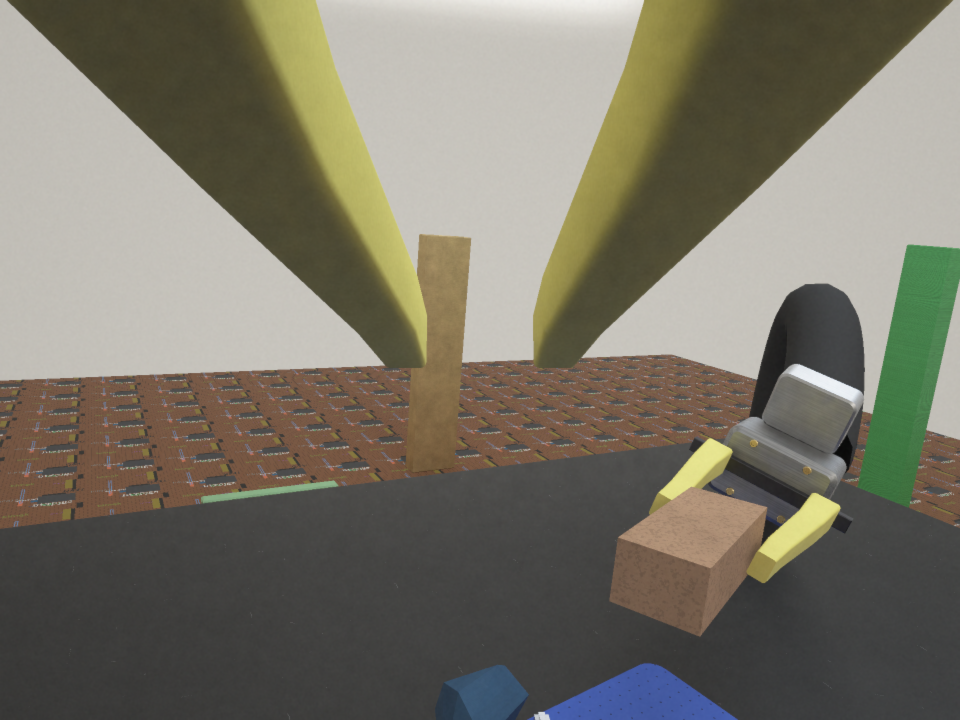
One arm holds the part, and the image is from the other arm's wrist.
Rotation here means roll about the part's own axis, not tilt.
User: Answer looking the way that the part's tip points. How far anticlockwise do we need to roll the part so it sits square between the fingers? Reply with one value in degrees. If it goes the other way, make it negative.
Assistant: 15.5
